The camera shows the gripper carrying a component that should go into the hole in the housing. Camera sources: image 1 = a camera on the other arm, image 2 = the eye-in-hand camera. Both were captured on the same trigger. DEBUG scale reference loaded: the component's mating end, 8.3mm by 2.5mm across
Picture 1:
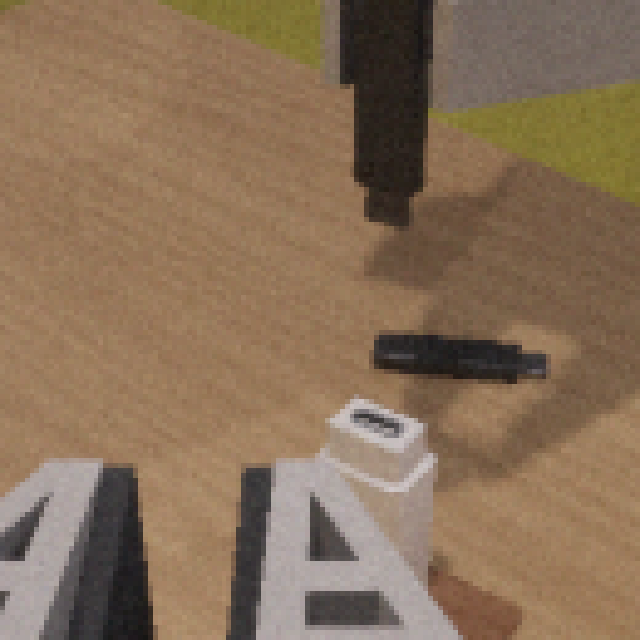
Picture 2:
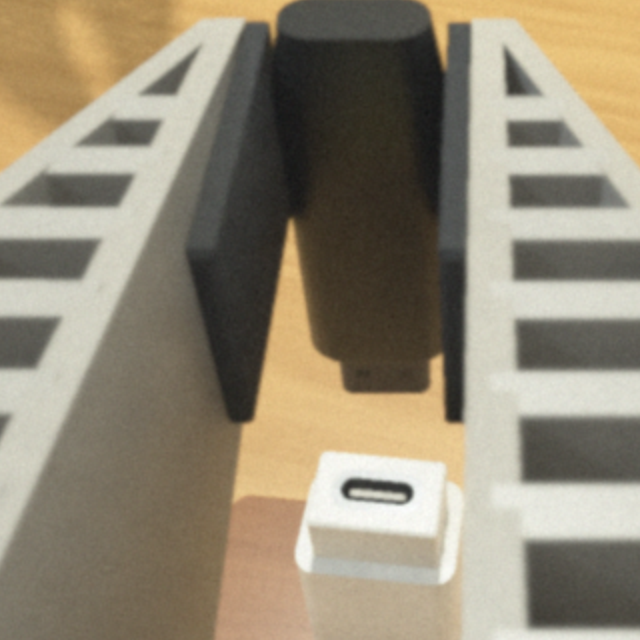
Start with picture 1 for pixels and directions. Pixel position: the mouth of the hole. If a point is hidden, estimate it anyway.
[377, 423]
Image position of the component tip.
[387, 222]
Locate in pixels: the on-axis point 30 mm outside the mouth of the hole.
[380, 278]
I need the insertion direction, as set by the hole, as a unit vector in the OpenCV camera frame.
[0.00, 0.72, 0.69]
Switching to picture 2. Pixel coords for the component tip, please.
[386, 384]
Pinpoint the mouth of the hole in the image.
[377, 491]
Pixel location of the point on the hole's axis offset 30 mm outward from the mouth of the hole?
[360, 335]
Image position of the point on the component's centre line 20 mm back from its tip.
[373, 237]
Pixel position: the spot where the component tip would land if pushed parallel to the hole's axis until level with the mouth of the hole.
[403, 566]
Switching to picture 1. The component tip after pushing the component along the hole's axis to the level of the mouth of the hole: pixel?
[383, 390]
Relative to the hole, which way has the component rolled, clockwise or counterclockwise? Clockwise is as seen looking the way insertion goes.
Counterclockwise
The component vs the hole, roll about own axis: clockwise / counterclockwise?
Counterclockwise
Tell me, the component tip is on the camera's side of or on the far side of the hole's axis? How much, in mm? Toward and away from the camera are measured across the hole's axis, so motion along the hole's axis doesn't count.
9.9 mm to the far side
